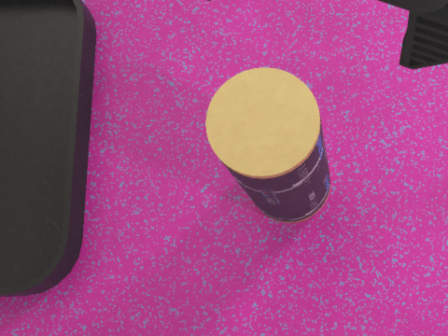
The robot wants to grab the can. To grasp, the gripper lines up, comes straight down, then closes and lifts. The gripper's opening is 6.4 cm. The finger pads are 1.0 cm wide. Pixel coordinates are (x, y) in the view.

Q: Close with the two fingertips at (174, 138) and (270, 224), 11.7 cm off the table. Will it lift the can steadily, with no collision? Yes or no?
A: No
